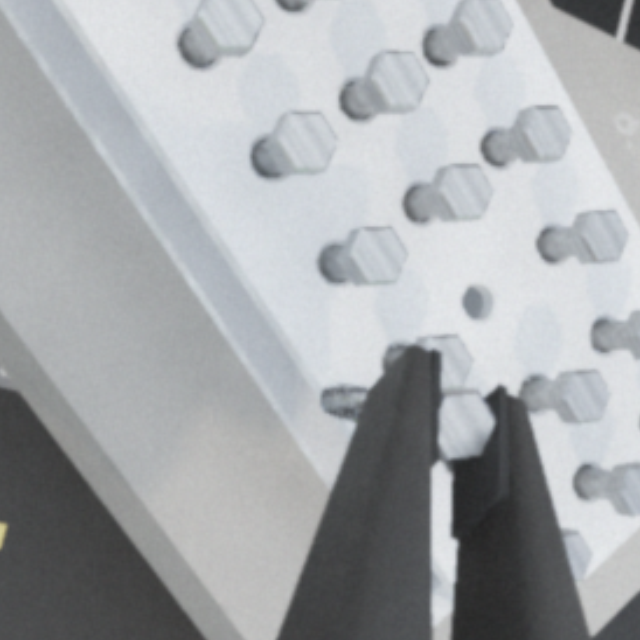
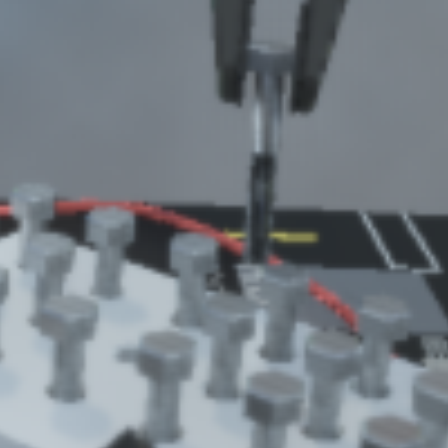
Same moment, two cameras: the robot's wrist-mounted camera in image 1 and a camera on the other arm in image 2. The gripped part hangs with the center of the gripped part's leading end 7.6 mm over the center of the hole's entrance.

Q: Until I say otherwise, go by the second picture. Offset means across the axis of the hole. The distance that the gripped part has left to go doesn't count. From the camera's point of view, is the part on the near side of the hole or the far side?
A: The far side.

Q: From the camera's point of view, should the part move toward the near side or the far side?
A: Toward the near side.

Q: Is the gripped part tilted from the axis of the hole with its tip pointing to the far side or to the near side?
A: near side

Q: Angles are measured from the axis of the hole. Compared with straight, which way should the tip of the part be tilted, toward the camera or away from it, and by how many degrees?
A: Away from the camera, 3°
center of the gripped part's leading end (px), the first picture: [335, 399]
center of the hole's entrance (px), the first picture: [480, 301]
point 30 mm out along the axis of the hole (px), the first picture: [591, 290]
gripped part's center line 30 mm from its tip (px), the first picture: [429, 419]
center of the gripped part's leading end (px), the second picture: [255, 261]
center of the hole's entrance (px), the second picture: [131, 353]
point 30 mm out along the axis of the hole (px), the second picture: [140, 178]
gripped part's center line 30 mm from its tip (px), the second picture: [268, 94]
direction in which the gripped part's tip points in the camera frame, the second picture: [0.00, 0.90, 0.44]
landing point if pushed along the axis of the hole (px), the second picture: [251, 300]
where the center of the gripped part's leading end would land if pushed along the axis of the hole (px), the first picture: [315, 398]

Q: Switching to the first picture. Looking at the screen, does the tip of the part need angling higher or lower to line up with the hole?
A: Lower

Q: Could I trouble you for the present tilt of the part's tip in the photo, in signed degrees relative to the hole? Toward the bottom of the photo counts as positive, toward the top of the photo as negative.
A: -3°
